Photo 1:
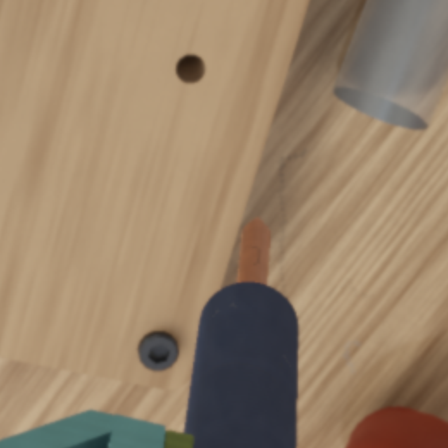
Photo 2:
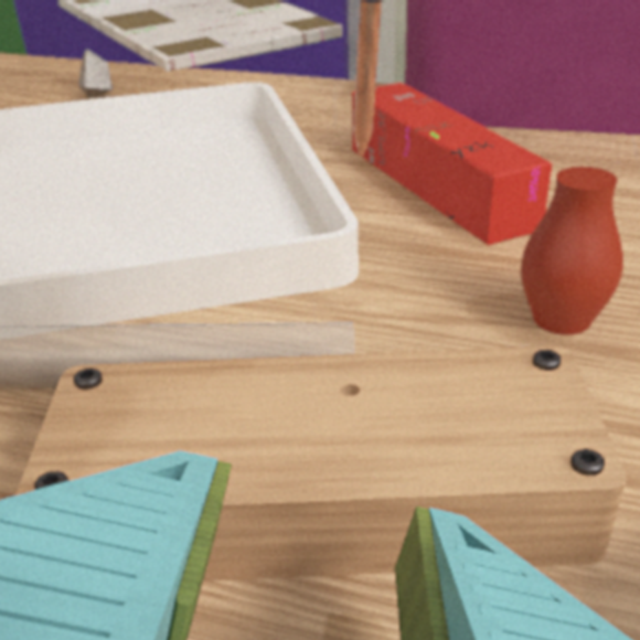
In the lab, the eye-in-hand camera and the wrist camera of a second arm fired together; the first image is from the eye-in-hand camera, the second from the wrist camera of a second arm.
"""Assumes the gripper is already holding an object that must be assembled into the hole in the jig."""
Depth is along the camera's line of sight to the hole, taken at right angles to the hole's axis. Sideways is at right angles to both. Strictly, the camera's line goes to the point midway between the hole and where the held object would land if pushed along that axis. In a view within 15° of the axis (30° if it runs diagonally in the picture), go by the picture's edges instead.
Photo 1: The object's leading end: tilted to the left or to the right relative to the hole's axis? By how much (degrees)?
10° right

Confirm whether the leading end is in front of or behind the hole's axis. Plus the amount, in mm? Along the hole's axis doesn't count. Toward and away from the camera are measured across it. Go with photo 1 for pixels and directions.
3.5 mm behind
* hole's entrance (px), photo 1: (190, 69)
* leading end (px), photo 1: (257, 218)
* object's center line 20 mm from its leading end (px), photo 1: (250, 304)
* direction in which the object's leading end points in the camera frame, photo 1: [0.02, -0.45, 0.90]
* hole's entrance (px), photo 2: (350, 390)
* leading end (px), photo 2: (361, 156)
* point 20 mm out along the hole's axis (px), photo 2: (348, 291)
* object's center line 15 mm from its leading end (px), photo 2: (367, 55)
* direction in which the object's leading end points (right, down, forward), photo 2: [-0.03, 0.65, 0.76]
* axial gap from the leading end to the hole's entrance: 41.1 mm
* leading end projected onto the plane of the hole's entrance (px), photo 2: (362, 381)
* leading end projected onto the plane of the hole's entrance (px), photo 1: (205, 93)

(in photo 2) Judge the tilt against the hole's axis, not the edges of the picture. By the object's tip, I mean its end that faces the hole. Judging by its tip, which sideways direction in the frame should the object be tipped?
Right

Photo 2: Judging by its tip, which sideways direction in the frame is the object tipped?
Left
